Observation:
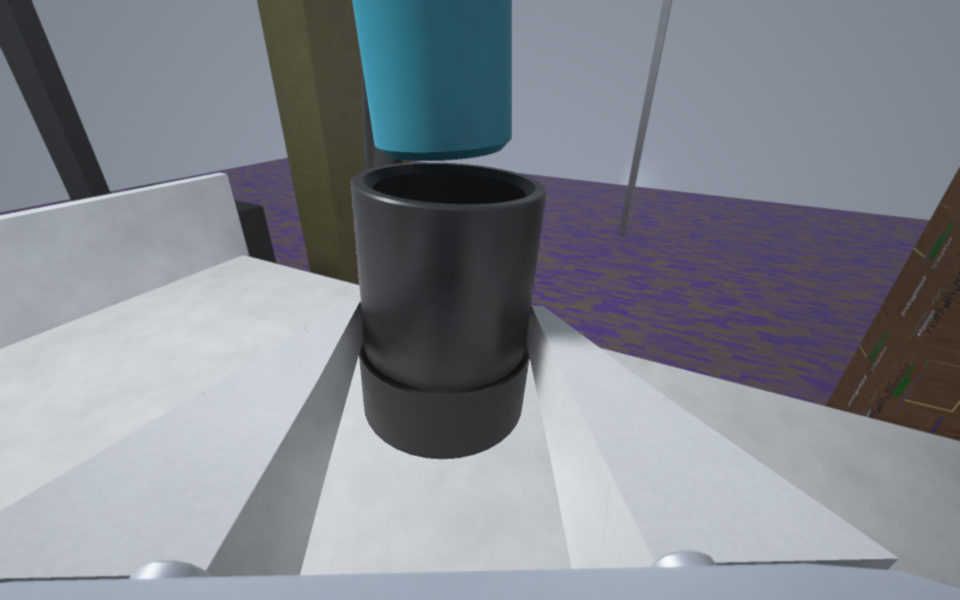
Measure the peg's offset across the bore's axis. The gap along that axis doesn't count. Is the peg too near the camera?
No
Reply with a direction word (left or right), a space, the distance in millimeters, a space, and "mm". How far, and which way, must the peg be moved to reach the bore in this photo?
right 1 mm
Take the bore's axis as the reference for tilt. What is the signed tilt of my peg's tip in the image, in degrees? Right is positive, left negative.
6°
